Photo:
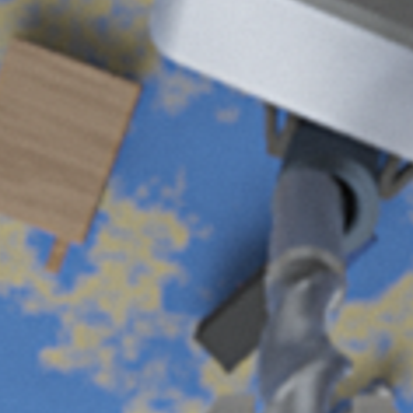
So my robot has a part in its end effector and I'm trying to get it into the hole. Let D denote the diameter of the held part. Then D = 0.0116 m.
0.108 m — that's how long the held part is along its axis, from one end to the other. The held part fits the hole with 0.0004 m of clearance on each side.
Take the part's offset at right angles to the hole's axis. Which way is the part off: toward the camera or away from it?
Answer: Toward the camera, 2.1 mm.
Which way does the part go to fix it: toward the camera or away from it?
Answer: Away from the camera, 2.1 mm.
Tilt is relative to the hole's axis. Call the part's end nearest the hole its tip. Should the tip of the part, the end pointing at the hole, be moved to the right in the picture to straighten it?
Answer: Yes
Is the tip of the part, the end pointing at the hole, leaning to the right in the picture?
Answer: No
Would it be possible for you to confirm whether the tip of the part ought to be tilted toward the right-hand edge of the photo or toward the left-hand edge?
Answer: It ought to be tilted toward the right-hand edge.
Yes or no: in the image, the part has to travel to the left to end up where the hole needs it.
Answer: No
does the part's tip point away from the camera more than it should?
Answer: yes
